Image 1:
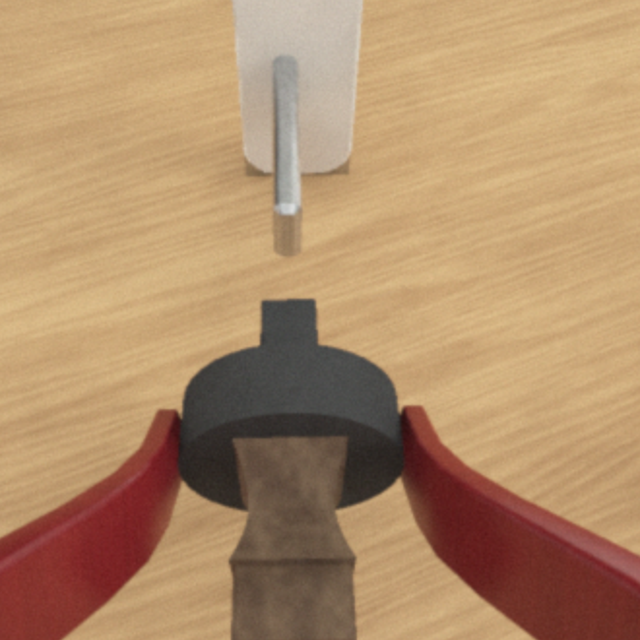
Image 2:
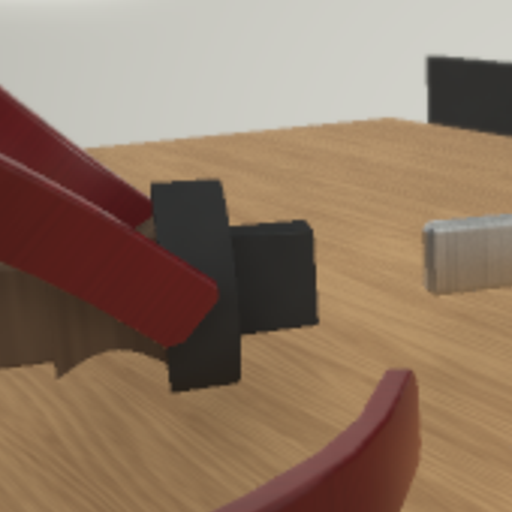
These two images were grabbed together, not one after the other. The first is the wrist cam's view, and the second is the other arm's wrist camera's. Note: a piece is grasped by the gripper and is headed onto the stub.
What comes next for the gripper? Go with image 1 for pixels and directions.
It's lined up and straight, so push it straight on.
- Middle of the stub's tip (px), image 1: (287, 236)
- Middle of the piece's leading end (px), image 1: (288, 330)
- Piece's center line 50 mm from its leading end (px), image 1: (293, 585)
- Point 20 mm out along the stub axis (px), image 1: (288, 309)
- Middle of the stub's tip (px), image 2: (424, 259)
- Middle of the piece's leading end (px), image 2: (312, 271)
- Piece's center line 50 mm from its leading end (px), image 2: (51, 300)
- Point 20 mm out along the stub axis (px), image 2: (336, 269)
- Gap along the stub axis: 25.3 mm
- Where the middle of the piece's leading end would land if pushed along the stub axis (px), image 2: (424, 259)
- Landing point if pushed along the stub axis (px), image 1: (287, 236)
